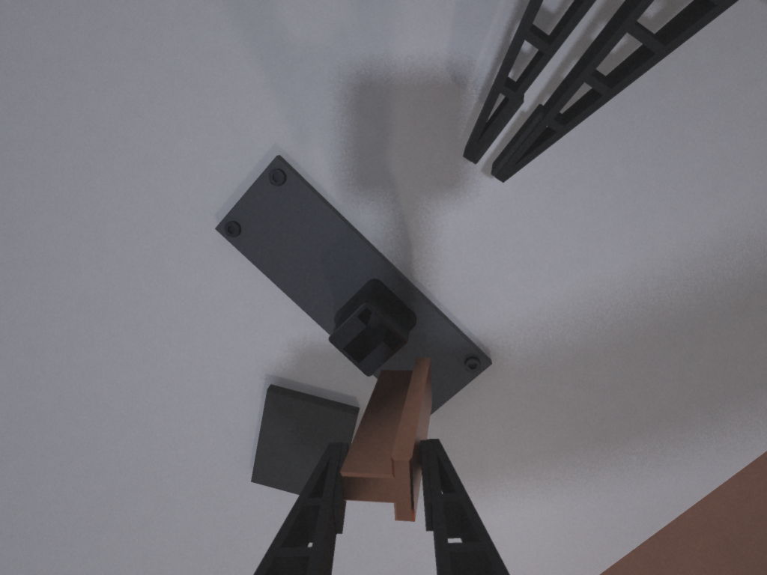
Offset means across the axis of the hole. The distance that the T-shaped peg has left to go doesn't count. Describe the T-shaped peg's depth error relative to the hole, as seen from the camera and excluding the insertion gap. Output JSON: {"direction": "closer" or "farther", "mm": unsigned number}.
{"direction": "farther", "mm": 9}

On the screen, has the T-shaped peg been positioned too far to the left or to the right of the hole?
It has been positioned too far to the right.

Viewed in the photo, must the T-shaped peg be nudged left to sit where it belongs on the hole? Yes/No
Yes

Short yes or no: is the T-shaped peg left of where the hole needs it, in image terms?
No

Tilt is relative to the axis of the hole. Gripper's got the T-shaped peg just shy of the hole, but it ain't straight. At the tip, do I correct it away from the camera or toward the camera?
Toward

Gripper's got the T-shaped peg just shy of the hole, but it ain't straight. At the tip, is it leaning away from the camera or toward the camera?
Away

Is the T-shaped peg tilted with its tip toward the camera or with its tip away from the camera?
It's tilted 2.0° with its tip away from the camera.

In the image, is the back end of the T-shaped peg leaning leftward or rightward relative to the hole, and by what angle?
Leftward, 3.2°

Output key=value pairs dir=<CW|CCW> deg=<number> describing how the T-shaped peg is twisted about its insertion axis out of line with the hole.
dir=CW deg=42.6
